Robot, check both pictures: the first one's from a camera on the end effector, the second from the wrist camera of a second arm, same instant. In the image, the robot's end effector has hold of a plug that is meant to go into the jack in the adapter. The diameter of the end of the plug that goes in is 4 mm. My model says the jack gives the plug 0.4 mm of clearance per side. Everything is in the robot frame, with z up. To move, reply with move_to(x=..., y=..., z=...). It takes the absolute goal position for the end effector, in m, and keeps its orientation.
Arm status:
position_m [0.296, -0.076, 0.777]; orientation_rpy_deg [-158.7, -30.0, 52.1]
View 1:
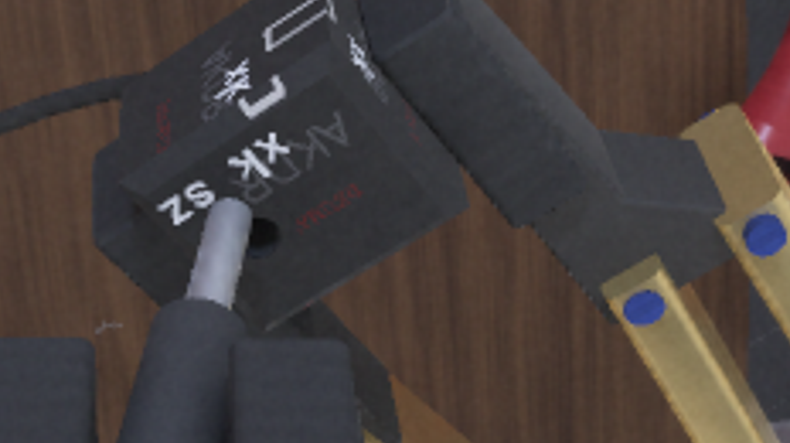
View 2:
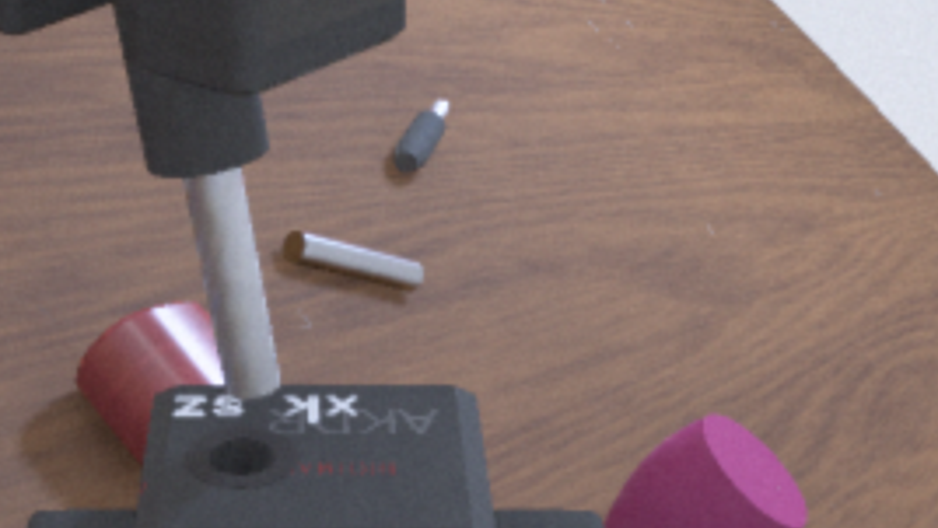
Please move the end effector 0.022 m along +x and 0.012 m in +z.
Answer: move_to(x=0.318, y=-0.076, z=0.789)
